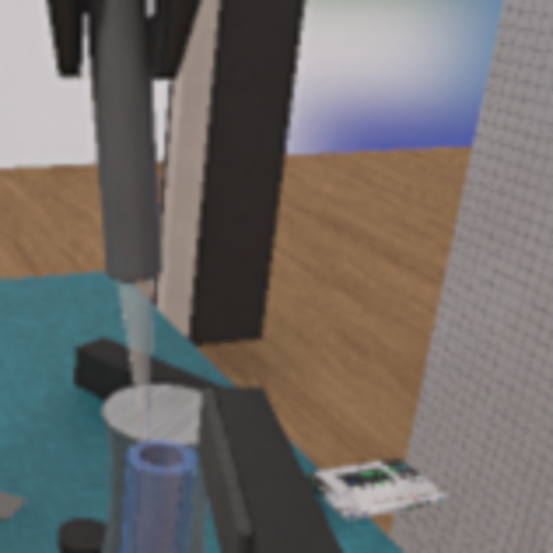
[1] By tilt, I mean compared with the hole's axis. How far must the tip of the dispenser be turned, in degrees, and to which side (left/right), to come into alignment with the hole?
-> 7.2 degrees, left
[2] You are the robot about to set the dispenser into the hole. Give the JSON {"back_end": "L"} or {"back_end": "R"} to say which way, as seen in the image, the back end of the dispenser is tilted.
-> {"back_end": "L"}
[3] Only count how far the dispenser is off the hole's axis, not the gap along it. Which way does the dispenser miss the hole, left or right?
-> left
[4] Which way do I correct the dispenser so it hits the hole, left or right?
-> right
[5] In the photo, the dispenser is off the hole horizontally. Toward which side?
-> The left side
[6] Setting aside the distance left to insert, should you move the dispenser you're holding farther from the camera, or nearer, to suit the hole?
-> Nearer
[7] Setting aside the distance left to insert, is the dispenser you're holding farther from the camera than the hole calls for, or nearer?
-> Farther
